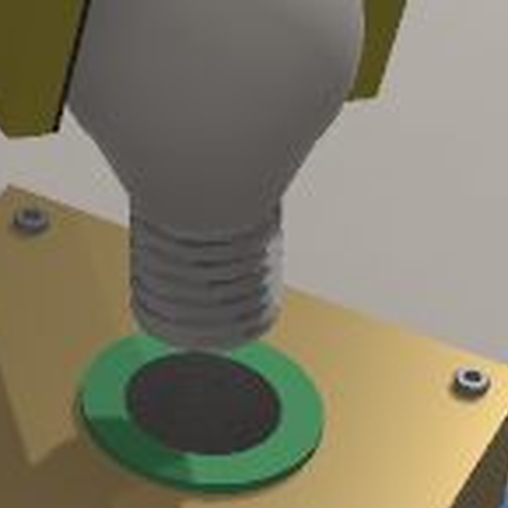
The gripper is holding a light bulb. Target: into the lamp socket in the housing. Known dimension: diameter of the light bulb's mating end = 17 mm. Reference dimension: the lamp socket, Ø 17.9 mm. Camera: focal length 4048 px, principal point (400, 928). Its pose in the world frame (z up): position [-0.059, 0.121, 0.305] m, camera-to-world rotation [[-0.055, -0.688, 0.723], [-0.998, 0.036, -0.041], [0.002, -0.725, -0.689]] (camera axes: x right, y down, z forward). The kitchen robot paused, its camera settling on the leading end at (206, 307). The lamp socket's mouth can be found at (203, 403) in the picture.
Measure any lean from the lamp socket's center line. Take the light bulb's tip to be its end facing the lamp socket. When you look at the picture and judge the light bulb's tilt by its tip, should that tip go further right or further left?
The tip should go further left.
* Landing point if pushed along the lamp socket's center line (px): (194, 392)

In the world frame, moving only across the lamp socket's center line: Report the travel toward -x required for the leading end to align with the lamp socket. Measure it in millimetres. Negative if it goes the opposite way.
+1.8
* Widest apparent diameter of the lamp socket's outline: 159 px
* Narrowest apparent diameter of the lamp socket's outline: 101 px

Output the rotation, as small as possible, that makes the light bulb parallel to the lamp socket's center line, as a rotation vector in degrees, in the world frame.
[7, 0, 0]

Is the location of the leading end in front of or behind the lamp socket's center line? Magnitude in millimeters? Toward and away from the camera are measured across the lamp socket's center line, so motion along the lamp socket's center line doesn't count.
Behind, 1.7 mm
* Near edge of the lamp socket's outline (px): (196, 454)
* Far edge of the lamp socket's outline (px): (210, 353)
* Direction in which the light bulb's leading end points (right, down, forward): [-0.03, 0.68, 0.74]
